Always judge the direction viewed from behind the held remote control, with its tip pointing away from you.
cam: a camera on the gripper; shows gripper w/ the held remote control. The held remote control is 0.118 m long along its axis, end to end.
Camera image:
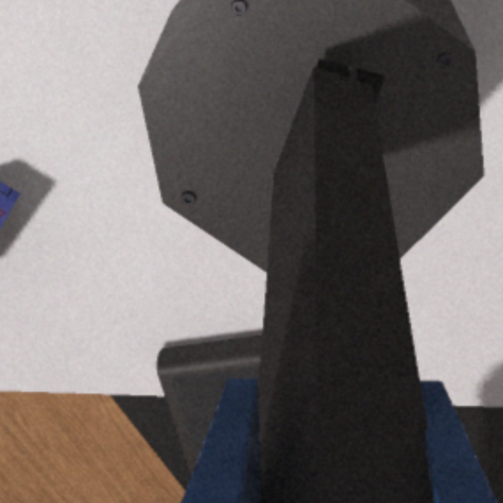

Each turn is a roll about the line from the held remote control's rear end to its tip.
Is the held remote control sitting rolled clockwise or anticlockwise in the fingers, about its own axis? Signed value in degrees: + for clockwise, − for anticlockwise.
+21

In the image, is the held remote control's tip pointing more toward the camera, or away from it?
Away

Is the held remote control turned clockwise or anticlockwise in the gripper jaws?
Clockwise
